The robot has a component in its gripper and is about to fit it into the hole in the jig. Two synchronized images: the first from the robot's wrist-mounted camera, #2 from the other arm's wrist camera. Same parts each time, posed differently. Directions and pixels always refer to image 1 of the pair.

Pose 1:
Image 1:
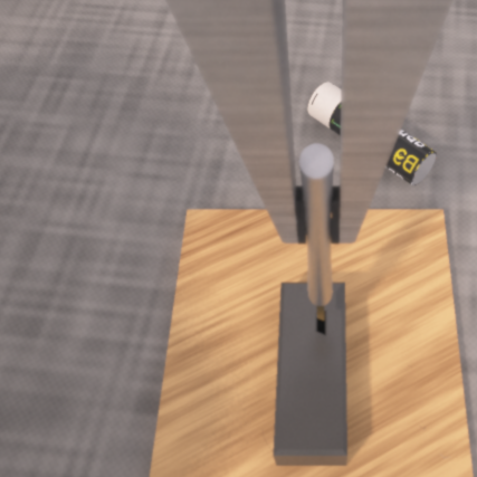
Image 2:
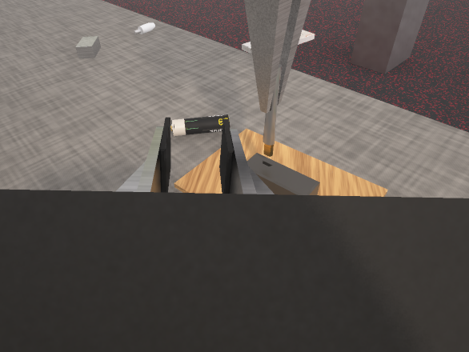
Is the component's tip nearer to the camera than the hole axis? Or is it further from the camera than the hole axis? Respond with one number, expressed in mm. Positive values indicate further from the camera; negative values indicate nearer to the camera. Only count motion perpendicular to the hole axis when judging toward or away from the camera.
0.0
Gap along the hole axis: 8.1 mm

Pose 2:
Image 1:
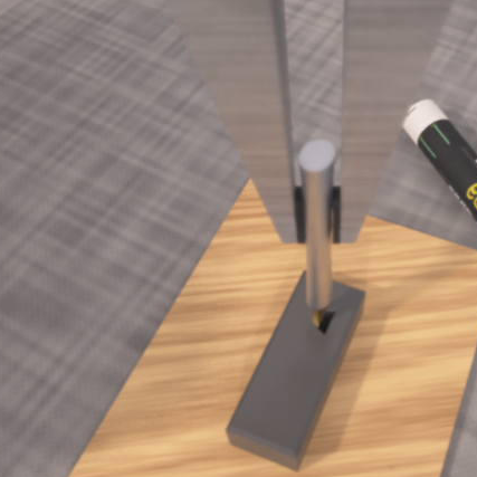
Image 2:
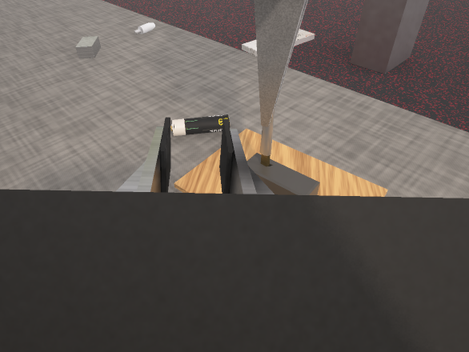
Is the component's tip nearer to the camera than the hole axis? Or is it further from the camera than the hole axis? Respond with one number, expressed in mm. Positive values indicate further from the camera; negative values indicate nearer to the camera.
1.3
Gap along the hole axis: 0.2 mm

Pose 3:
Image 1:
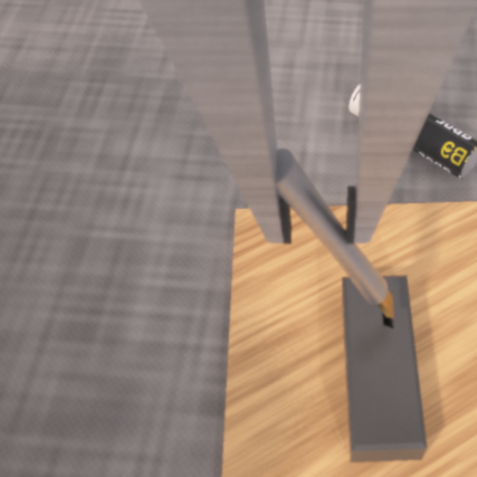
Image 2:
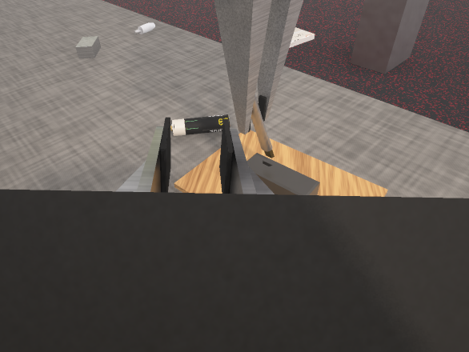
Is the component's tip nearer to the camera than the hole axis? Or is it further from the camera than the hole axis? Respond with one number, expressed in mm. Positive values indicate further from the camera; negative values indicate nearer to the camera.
-1.7
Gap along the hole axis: 8.1 mm
